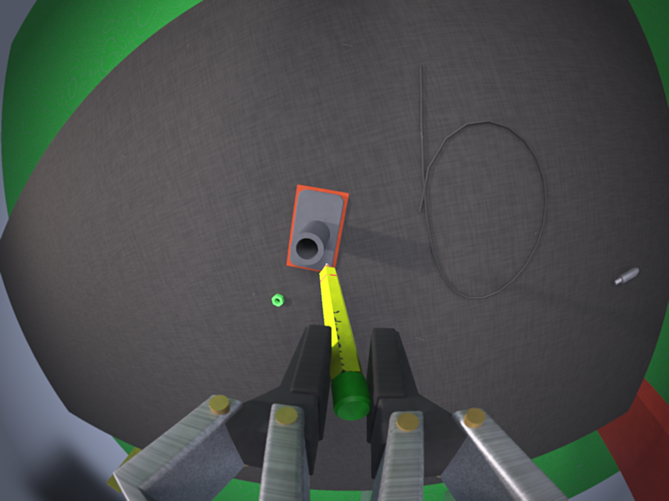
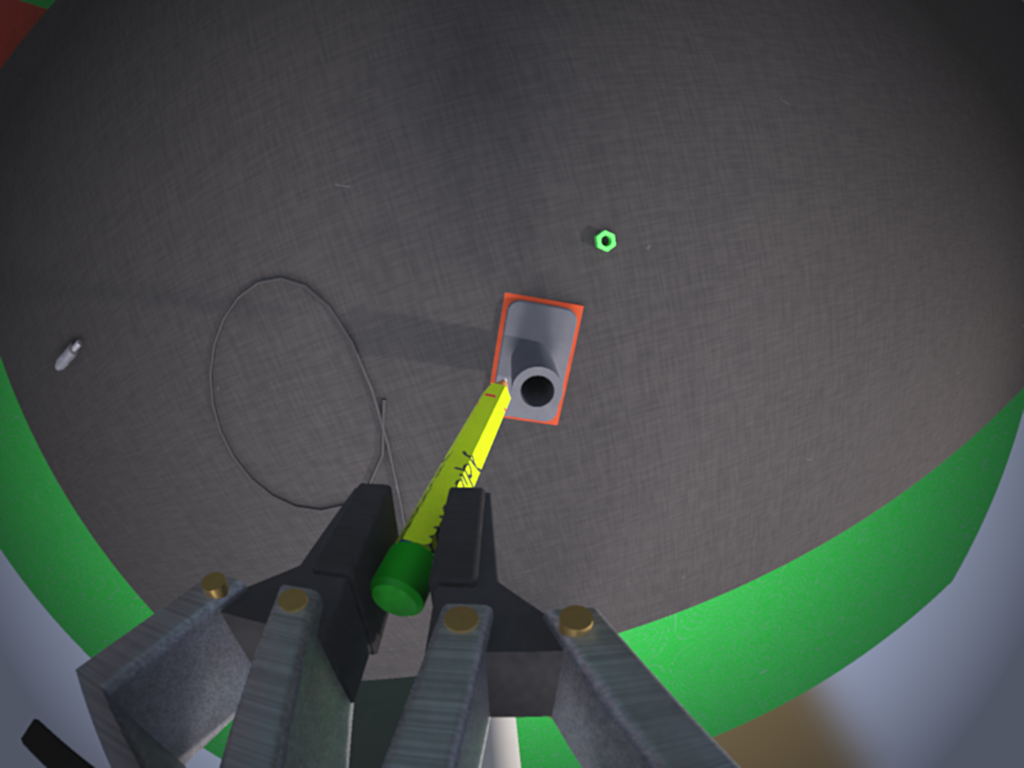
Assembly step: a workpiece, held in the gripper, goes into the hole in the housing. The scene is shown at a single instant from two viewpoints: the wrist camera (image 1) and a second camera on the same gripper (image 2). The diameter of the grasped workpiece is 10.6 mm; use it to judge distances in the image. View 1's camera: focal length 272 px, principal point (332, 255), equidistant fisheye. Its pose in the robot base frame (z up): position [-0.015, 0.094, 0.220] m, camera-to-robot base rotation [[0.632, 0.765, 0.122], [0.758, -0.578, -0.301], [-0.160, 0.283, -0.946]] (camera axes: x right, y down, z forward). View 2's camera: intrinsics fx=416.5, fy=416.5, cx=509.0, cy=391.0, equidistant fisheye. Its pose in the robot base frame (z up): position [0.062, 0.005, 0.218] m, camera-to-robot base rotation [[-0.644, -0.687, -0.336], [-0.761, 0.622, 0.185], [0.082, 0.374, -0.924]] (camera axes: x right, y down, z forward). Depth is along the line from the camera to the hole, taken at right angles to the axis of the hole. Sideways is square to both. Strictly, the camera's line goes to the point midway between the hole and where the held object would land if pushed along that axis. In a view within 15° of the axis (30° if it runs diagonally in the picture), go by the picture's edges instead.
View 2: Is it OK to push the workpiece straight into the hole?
No. Swing the workpiece's back end 9° to the right, pivoting on its leading end. Move the workpiece 13 mm to the right and 9 mm further from the camera. Then push it straight in.
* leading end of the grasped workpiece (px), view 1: (326, 264)
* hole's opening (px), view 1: (306, 248)
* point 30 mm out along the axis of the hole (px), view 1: (297, 263)
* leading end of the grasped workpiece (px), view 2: (505, 379)
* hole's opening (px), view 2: (537, 391)
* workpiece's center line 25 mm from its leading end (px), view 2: (493, 402)
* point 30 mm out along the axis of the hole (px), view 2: (542, 420)
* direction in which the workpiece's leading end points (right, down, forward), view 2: [0.16, -0.36, 0.92]
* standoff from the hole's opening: 7 mm
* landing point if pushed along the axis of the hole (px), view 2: (505, 374)
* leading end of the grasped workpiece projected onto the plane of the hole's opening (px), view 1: (327, 261)
